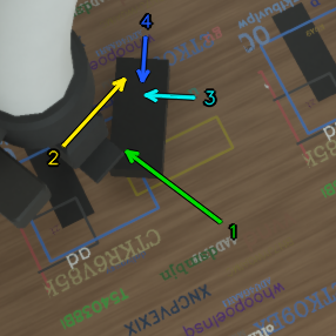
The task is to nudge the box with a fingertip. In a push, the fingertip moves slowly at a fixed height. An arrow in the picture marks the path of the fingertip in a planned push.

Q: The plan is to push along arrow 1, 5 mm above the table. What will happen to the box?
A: It slides, and turns clockwise by about 40° (seen from above).
